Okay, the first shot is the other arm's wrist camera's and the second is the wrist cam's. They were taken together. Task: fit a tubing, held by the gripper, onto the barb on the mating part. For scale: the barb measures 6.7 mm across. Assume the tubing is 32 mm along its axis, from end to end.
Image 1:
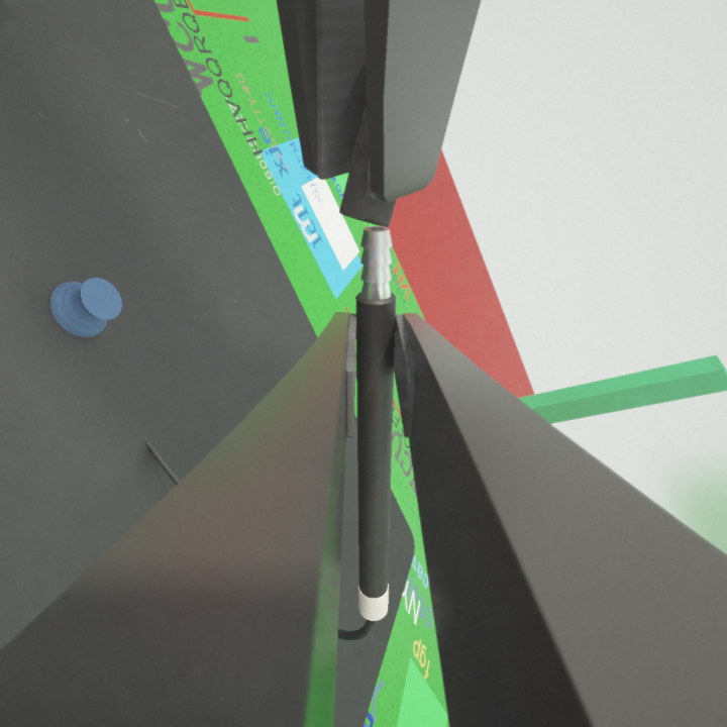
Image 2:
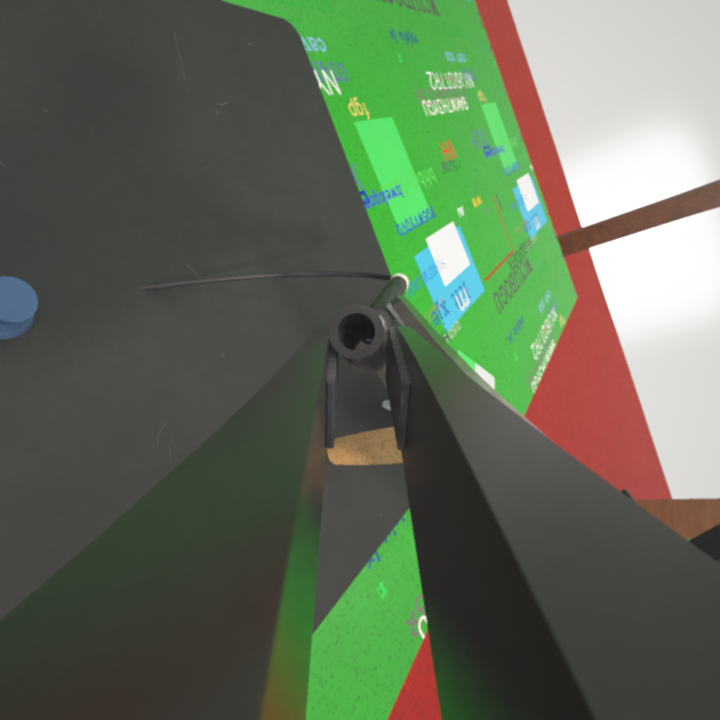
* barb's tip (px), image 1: [376, 228]
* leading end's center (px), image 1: [363, 220]
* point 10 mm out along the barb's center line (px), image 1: [376, 177]
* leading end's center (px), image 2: [368, 352]
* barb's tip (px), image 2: [369, 335]
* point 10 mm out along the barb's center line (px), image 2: [364, 344]
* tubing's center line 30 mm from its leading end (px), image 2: [357, 333]
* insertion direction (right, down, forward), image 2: [0.15, -0.25, 0.96]
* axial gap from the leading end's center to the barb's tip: 2.4 mm
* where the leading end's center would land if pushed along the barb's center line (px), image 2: [369, 350]
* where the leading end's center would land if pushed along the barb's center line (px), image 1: [363, 232]
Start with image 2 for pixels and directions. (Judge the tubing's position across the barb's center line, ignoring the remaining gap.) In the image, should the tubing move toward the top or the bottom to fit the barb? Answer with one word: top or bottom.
top
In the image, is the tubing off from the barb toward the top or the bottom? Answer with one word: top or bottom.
bottom
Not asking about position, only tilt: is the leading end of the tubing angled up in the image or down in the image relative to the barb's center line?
down
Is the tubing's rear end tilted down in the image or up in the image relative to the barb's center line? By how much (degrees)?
up, 22°
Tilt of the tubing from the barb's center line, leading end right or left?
left
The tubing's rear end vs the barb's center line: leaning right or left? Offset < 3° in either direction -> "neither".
neither
